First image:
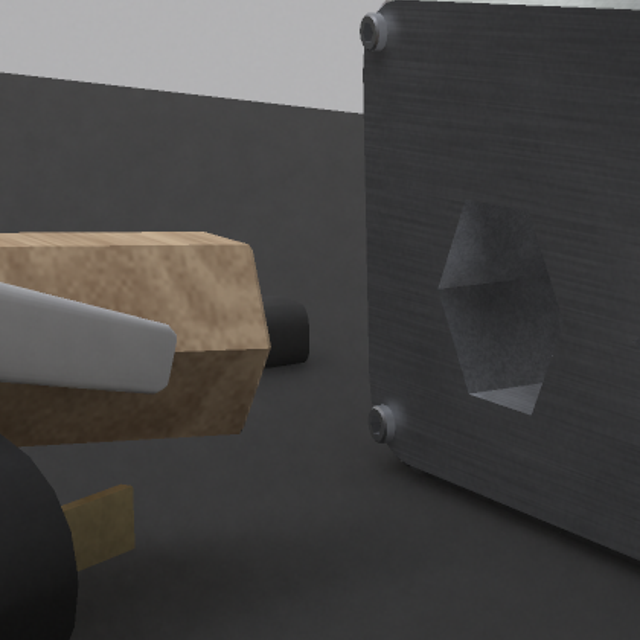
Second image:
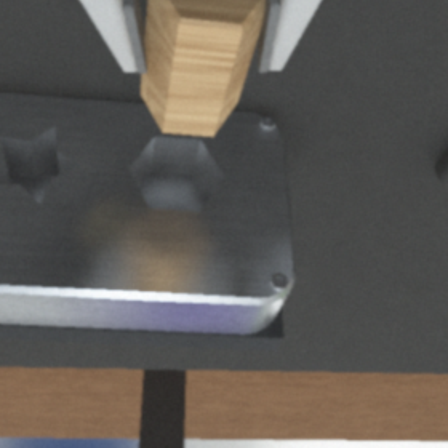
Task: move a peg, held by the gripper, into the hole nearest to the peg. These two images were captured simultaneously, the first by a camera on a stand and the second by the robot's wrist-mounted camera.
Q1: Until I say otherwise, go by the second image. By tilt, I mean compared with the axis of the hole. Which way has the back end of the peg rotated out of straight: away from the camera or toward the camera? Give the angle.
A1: Toward the camera, 5°

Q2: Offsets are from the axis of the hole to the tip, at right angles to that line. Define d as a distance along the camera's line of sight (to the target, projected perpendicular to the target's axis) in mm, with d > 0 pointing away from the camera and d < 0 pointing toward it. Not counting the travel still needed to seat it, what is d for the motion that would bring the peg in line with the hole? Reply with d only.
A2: 1

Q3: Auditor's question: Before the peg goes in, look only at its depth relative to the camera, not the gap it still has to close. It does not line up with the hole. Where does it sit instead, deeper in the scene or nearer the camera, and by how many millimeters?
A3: Nearer the camera, 1 mm
